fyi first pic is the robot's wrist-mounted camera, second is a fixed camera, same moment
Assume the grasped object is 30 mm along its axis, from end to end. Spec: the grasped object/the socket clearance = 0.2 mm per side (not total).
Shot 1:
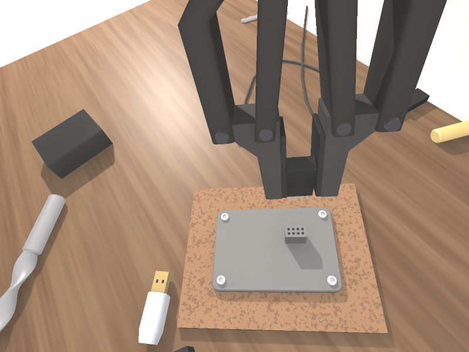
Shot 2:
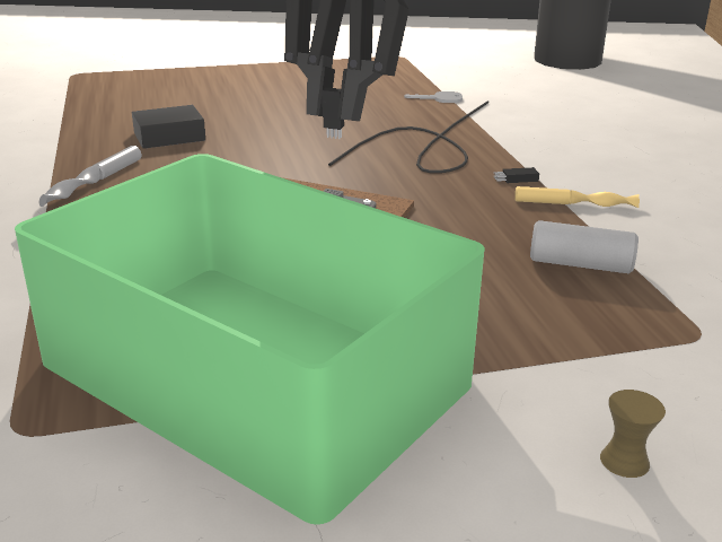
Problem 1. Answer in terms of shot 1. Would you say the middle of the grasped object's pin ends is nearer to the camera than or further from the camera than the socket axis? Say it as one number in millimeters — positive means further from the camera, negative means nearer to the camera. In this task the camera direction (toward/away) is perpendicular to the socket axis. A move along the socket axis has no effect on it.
+3.3

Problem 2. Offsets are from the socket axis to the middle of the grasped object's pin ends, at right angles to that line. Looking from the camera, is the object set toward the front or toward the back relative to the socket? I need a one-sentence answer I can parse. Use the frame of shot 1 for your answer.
It is set toward the back.

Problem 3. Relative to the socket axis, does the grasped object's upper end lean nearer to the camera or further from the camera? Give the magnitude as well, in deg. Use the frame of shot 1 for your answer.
nearer, 4.2°

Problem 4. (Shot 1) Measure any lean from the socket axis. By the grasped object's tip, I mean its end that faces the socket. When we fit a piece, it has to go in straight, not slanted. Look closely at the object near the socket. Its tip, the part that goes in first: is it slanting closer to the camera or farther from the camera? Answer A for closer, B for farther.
B

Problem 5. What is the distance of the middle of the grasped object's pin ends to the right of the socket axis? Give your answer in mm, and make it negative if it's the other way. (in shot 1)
-0.8
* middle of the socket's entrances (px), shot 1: (295, 231)
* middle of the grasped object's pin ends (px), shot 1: (297, 196)
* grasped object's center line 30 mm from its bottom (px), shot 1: (301, 163)
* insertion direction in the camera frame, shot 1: [0.14, 0.54, 0.83]
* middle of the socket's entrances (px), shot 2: (332, 191)
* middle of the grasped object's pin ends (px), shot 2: (334, 137)
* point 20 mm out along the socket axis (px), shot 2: (332, 161)
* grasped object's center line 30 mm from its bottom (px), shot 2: (332, 89)
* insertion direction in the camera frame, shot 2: [-0.01, 0.87, 0.49]
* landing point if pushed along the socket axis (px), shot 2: (334, 189)
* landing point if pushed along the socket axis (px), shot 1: (294, 225)

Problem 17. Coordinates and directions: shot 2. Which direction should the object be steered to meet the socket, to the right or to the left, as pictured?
It should be steered to the left.

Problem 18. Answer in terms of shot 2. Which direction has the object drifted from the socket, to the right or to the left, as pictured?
It has drifted to the right.

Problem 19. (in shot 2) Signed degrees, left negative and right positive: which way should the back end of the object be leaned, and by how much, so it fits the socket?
+2.3°

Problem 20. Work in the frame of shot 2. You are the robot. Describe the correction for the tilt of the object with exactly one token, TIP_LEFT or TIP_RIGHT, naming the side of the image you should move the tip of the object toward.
TIP_LEFT
